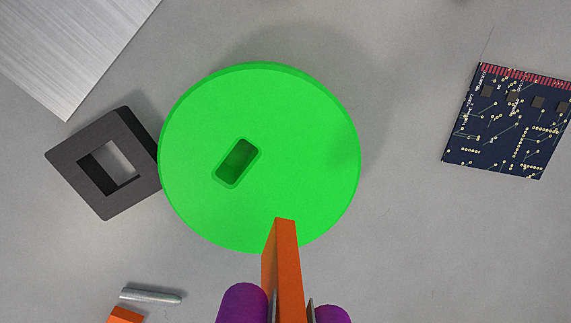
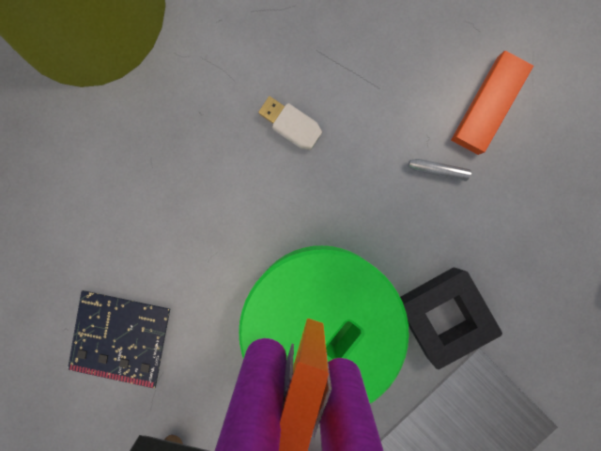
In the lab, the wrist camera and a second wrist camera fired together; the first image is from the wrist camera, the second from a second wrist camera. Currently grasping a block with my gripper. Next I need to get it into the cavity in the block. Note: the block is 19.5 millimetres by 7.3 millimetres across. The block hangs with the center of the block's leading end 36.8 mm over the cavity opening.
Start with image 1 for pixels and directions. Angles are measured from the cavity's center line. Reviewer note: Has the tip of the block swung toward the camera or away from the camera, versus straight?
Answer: The tip has swung 9° toward the camera.
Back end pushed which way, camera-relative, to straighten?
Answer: Toward the camera.
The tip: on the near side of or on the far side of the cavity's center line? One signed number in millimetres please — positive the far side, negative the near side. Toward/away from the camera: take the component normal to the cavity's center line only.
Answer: 12.1
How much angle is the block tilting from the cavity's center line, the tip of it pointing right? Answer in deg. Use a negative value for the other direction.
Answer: -3
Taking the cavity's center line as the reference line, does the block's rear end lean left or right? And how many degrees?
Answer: right, 3°
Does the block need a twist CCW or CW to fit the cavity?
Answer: It needs a 22° twist CW.
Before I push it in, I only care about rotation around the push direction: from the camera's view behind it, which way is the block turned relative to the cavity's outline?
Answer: Counterclockwise
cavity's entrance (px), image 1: (236, 163)
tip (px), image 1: (277, 238)
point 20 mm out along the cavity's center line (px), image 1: (230, 181)
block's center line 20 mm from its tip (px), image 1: (279, 285)
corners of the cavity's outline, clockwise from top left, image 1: (241, 137), (260, 151), (231, 187), (212, 175)
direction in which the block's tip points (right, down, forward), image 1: [-0.06, -0.50, 0.87]
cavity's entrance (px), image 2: (342, 342)
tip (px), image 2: (308, 343)
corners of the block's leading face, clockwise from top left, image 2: (307, 317), (323, 323), (310, 370), (293, 364)
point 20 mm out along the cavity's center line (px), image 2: (347, 360)
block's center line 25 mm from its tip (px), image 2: (306, 363)
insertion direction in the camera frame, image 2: [0.03, -0.03, 1.00]
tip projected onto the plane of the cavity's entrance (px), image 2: (309, 314)
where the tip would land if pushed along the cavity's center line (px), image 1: (277, 193)
